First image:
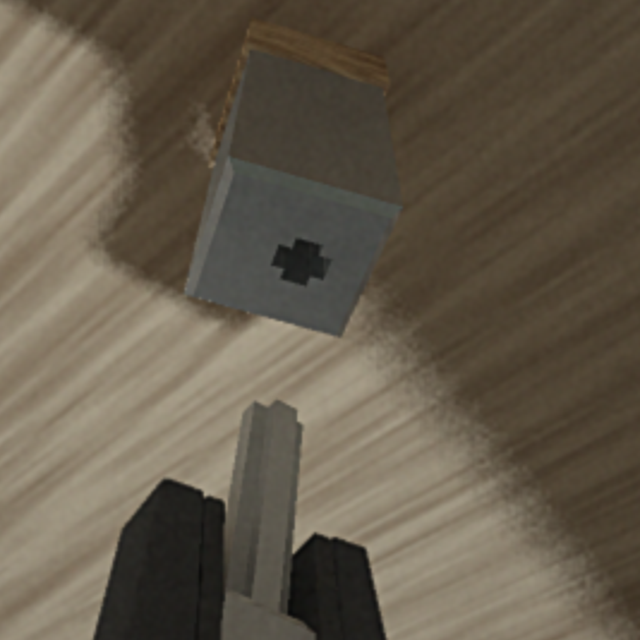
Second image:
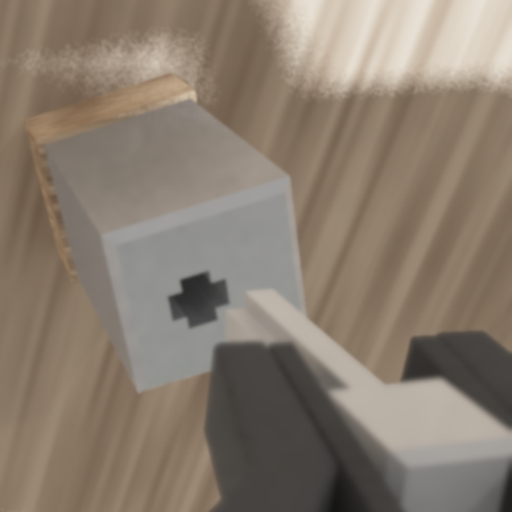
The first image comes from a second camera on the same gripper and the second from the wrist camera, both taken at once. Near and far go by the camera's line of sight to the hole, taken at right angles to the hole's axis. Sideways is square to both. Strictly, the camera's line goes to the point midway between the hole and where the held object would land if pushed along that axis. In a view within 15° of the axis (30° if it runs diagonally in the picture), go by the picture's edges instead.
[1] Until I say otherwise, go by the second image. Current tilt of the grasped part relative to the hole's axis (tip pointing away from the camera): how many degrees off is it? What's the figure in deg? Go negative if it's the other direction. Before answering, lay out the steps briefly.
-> If it were straight, the grasped part would be seen about 38° from end-on
It's seen about 35° from end-on
Its back end leans 38 - 35 = 3° closer to the camera, so its tip points farther from the camera
Final answer: 3
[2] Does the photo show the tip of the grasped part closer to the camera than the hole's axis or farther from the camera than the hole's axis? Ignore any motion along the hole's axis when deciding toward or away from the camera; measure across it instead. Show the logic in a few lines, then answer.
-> The second image: tip at (255, 318), hole at (198, 300)
The first image: tip at (272, 417), hole at (301, 262)
Let g be the gap along the axis, d the offset away from the second image's camera, and s the offset to the right in the second image
s ≈ 4.0 mm
In the second image it looks 5.3 mm out along the axis: 0.58 g + 0.82 d - 0.02 s = 5.3
In the first image it looks 19.8 mm out along the axis: 0.64 g - 0.76 d + 0.09 s = 19.8
Solving: g = 20.7 mm, d = -8.1 mm
Final answer: closer
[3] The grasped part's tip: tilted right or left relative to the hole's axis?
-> left
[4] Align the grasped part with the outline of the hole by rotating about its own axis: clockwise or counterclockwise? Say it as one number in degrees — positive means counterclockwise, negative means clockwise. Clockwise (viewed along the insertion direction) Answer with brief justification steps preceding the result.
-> Across its tip, its midline runs from (224, 321) to (286, 315)
Matched to the hole, that would run from (224, 328) to (286, 308)
So it's rolled about 14° clockwise
Final answer: 14
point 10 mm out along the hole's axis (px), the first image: (299, 310)
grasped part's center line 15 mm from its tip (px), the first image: (258, 534)
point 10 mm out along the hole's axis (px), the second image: (226, 336)
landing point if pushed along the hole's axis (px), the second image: (192, 243)
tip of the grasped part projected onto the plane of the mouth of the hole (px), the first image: (280, 304)
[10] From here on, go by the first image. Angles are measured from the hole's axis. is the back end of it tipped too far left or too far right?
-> left
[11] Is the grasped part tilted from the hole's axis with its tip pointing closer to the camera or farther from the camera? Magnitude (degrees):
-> 3 degrees closer
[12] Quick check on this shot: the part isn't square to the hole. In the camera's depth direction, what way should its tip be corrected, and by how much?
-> Away from the camera, 3°
